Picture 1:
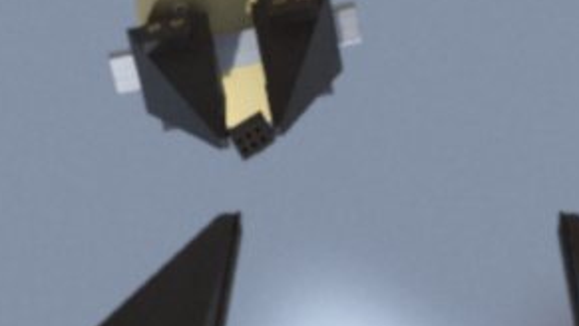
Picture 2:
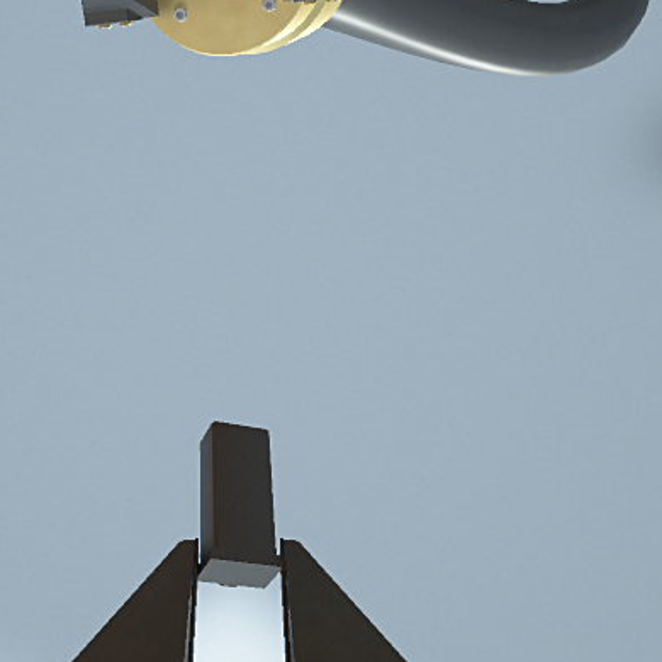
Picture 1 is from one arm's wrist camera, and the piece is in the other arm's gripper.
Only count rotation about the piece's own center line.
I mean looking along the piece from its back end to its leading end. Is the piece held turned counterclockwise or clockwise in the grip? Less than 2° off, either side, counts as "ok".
Clockwise
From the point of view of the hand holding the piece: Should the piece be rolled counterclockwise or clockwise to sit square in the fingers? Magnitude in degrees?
Counterclockwise, 19°
